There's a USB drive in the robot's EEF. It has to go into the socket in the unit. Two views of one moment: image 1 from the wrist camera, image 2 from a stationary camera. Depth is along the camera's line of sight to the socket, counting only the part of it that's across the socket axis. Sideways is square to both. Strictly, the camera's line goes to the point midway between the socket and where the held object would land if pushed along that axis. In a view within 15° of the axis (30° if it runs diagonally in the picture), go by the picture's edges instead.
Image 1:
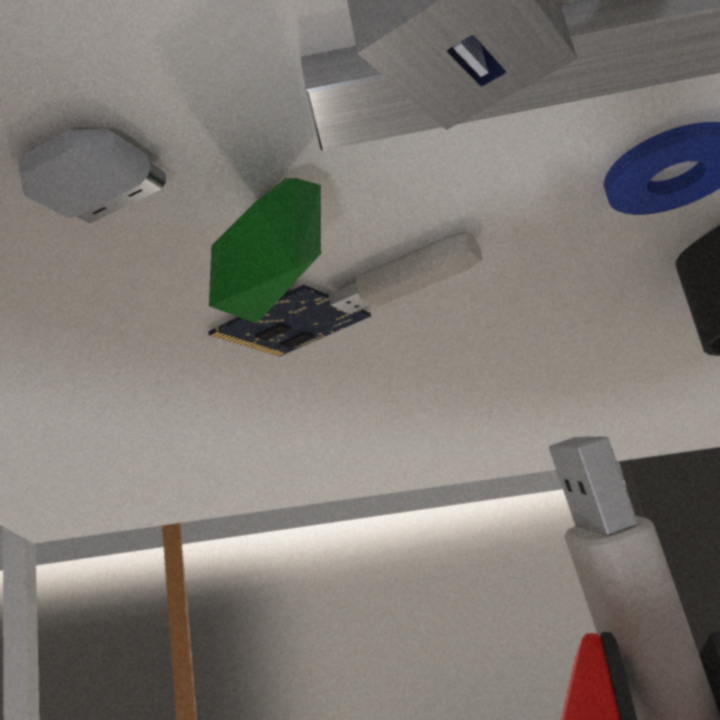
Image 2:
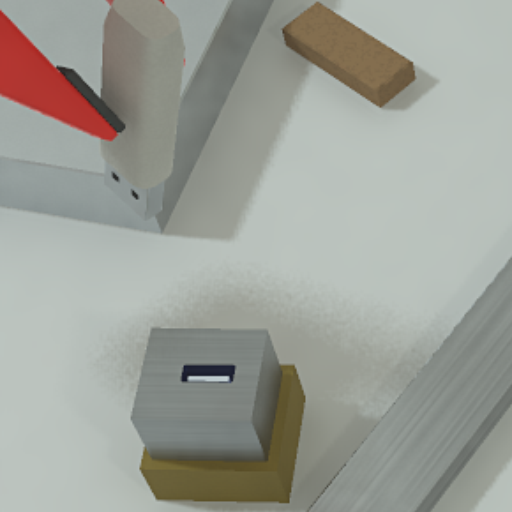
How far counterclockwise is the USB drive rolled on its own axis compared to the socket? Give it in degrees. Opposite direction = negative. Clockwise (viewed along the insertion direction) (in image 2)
-36.8

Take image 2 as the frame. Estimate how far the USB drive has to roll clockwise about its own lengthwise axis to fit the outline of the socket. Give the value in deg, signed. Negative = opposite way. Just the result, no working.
-36.8

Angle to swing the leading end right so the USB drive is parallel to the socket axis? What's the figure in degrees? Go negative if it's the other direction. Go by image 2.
15.3

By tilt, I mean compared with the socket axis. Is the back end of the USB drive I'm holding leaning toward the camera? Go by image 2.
Yes.

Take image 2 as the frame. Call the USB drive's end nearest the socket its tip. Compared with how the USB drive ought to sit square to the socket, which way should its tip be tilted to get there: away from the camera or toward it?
Toward it
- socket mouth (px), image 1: [477, 61]
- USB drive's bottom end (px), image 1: [576, 441]
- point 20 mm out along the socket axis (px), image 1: [504, 164]
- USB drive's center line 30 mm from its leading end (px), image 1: [650, 655]
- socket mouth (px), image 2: [208, 373]
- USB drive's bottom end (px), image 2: [132, 197]
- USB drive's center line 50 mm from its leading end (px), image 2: [145, 26]
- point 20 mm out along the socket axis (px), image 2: [187, 324]
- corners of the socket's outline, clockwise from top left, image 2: [183, 364], [236, 364], [232, 382], [180, 382]
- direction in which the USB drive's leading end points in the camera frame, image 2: [-0.28, 0.48, 0.83]
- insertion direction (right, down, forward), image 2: [0.03, 0.54, 0.84]
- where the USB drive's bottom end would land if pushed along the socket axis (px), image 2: [208, 373]
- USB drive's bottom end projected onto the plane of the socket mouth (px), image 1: [476, 62]

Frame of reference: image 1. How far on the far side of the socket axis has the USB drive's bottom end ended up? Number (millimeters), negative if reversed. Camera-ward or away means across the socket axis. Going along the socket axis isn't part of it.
0.1

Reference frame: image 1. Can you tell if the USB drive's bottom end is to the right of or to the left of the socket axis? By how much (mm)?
left, 0.1 mm
